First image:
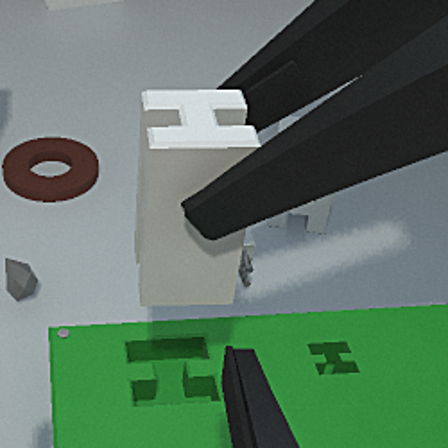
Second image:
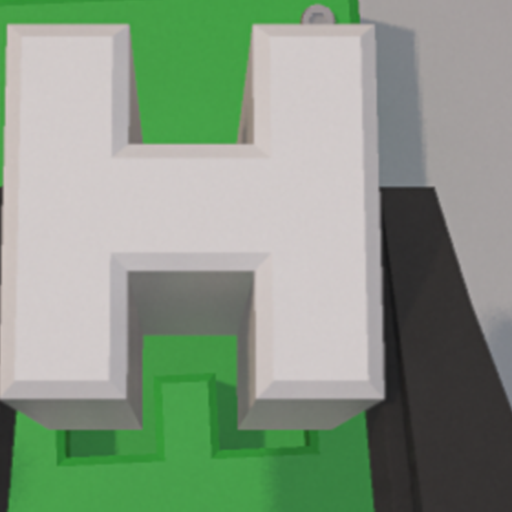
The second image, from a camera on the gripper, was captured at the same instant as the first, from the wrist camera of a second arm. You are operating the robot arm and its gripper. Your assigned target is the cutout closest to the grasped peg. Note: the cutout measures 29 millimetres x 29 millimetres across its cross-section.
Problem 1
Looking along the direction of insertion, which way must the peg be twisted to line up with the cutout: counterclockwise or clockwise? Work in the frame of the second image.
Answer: counterclockwise
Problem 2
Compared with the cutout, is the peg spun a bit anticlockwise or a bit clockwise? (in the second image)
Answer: clockwise
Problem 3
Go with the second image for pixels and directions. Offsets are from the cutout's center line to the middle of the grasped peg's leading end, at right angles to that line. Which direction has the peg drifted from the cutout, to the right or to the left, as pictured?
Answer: It has drifted to the right.
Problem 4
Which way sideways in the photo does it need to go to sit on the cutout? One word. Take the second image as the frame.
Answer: left
